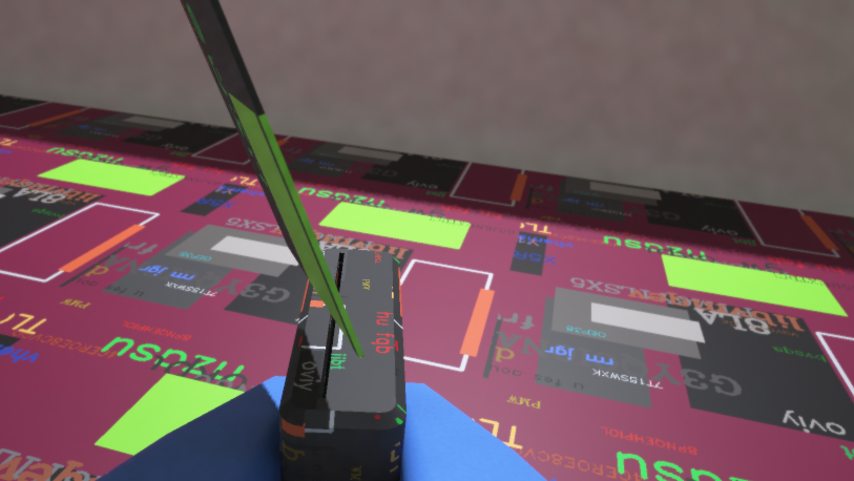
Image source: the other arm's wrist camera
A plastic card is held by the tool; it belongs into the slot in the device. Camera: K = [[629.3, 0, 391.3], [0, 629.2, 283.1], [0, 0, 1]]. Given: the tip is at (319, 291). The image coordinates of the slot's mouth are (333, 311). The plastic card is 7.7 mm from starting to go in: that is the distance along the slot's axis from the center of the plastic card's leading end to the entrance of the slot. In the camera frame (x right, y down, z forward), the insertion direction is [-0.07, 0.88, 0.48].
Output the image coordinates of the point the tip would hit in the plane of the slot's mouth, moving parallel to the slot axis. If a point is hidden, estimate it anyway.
(318, 326)

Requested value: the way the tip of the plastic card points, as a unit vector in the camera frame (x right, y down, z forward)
[0.30, 0.84, 0.46]

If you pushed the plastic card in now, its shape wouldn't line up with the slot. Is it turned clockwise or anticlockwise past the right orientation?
It's turned anticlockwise past it.

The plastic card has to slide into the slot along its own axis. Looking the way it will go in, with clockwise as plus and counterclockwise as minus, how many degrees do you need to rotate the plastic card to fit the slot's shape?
+20°

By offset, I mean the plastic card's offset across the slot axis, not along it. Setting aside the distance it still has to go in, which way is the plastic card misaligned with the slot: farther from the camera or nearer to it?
Nearer

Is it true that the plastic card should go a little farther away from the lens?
Yes

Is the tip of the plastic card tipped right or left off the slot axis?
Right

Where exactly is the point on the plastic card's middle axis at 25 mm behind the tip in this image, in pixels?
(266, 168)

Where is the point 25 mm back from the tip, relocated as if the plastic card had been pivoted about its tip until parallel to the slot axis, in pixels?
(320, 161)

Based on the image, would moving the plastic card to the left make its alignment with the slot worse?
Yes

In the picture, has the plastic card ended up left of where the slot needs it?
Yes
